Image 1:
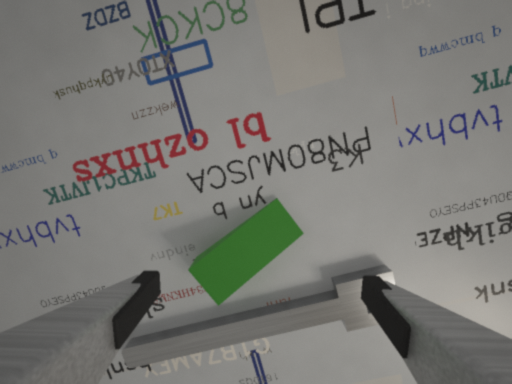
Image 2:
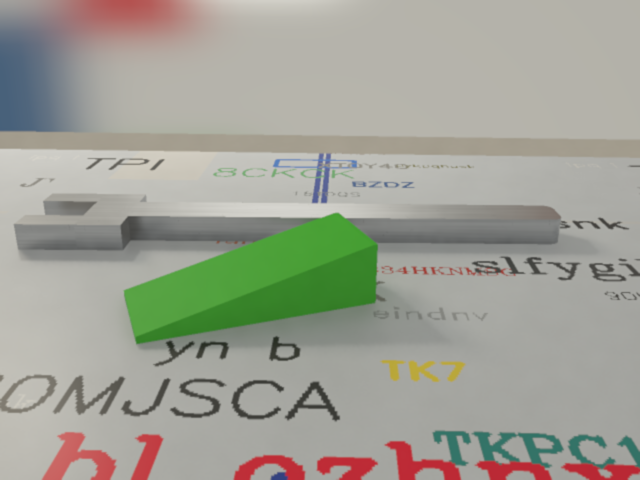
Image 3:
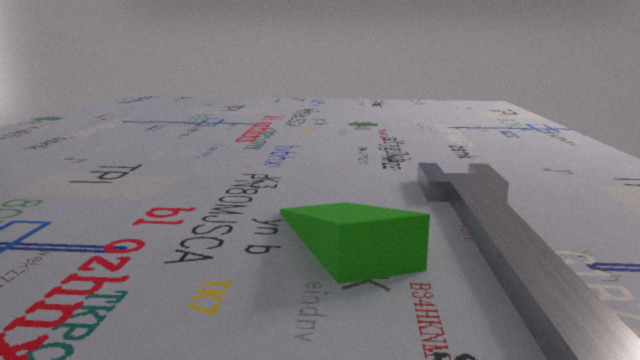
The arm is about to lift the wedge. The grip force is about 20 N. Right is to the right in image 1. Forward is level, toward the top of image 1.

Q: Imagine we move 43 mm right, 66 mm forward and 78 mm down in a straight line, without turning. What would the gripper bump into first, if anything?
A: Nothing
